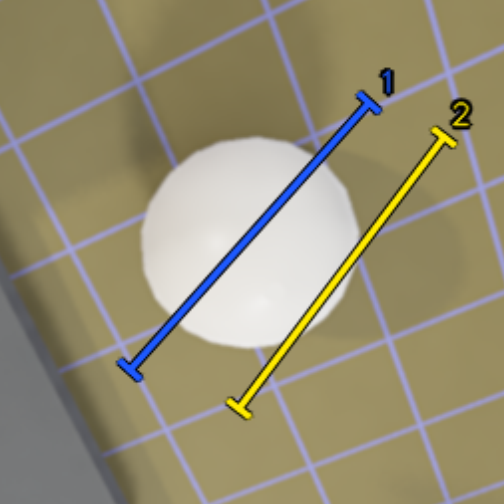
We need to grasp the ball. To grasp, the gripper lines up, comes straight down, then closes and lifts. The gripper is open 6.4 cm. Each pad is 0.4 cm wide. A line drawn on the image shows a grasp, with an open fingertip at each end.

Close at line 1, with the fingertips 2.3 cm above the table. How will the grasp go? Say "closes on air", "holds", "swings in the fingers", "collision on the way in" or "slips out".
holds
